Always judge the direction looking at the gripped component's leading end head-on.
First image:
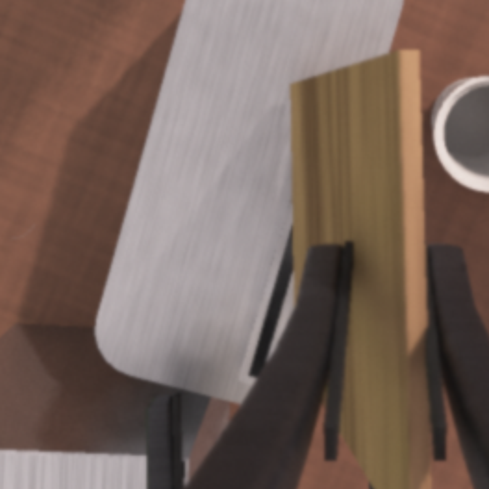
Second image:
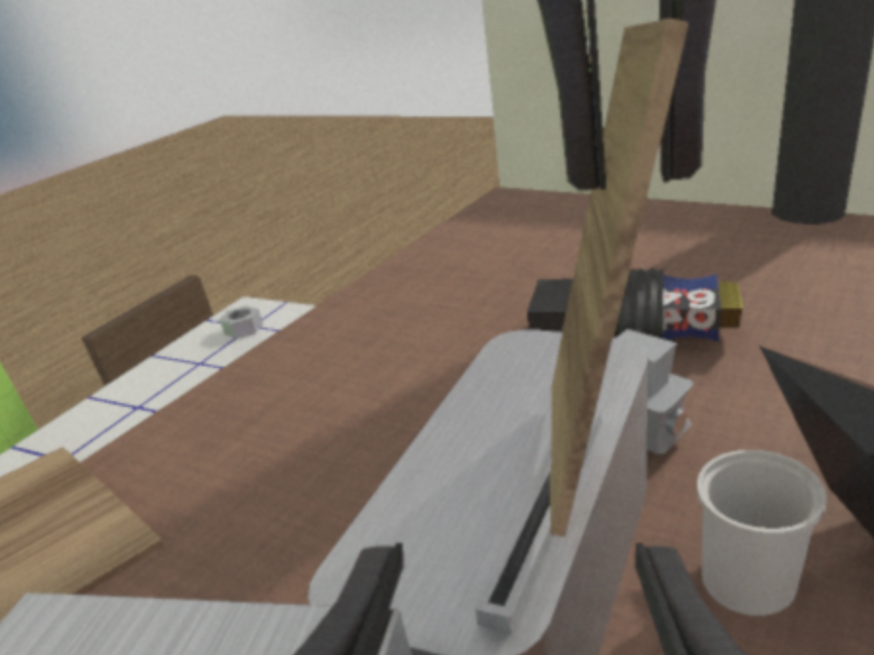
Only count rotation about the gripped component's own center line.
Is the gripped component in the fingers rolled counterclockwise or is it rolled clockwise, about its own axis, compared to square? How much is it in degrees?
Clockwise, 2°

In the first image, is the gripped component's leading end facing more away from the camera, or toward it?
Away
